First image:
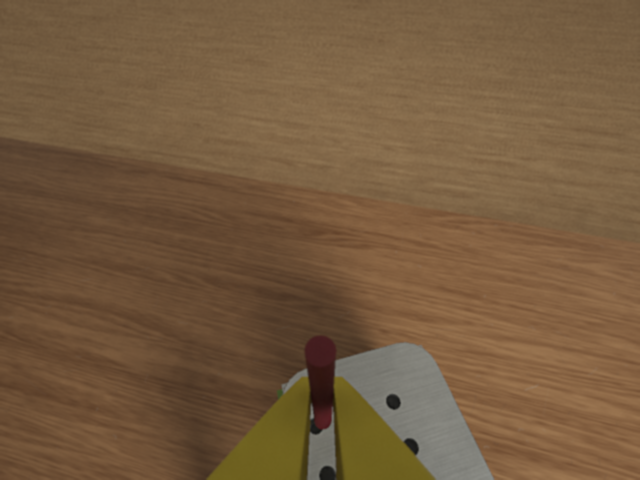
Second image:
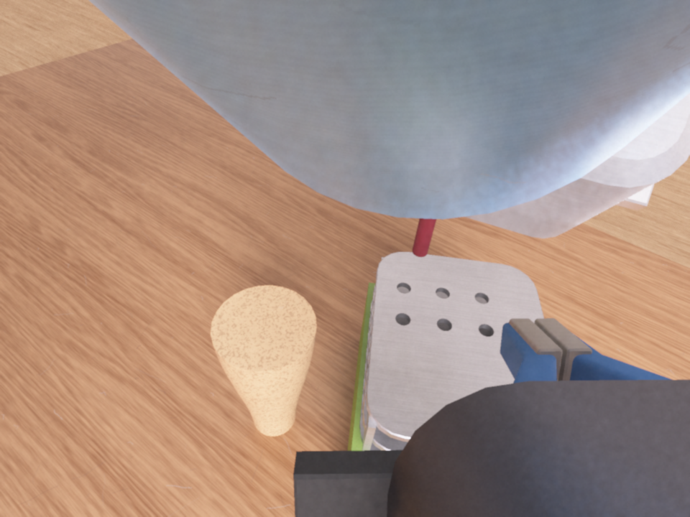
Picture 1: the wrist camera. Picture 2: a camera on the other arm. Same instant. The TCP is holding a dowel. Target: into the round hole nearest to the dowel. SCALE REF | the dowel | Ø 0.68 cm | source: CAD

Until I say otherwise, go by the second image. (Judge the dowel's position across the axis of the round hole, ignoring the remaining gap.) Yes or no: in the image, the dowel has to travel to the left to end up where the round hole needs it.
Yes
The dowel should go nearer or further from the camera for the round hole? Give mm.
Further, 3 mm.
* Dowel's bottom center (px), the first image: (323, 419)
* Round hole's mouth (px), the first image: (315, 425)
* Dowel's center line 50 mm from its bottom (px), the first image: (321, 380)
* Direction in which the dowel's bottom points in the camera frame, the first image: [0.01, 0.63, 0.77]
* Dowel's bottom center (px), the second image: (419, 251)
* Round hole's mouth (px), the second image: (403, 288)
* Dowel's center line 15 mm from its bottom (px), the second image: (426, 225)
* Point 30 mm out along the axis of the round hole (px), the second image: (414, 243)
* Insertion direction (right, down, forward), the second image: [-0.07, 0.70, 0.71]
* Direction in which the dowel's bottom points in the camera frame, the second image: [-0.05, 0.70, 0.71]
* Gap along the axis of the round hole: 29 mm
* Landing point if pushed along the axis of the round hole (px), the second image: (408, 294)
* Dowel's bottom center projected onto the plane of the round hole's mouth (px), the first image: (322, 432)
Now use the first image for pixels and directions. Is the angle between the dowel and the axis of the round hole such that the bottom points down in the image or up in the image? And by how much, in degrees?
0 degrees
